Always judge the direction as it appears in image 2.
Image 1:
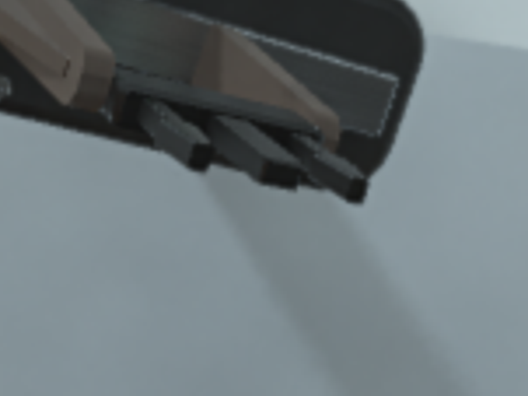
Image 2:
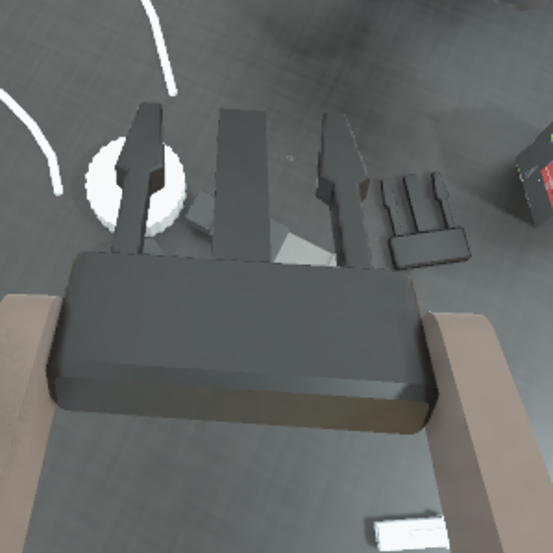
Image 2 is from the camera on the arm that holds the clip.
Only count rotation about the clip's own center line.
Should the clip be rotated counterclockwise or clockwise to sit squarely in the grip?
Counterclockwise
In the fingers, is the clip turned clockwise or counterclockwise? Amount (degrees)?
1.8° clockwise
